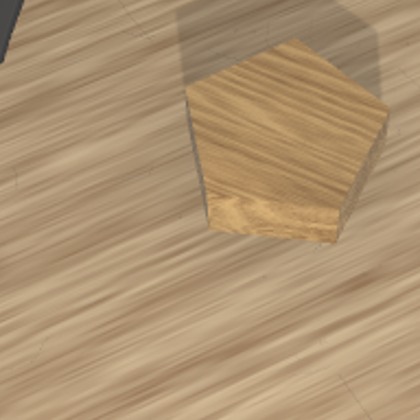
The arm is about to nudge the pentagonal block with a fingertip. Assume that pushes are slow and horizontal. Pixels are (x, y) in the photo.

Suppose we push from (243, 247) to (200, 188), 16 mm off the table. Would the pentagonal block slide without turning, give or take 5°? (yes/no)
no

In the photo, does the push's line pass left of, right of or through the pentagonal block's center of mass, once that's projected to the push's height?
Left of it

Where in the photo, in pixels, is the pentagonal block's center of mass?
(282, 144)

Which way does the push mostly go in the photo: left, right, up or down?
up
